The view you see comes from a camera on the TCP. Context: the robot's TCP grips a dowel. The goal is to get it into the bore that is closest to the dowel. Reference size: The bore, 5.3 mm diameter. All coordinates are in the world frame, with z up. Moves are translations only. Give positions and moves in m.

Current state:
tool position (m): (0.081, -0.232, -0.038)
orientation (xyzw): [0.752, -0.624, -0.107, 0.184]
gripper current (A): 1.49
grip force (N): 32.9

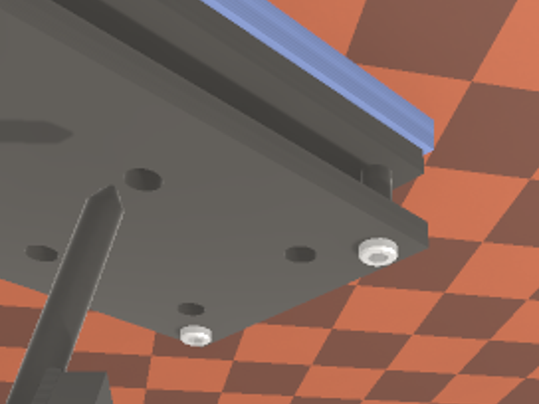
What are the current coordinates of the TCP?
(0.081, -0.232, -0.038)
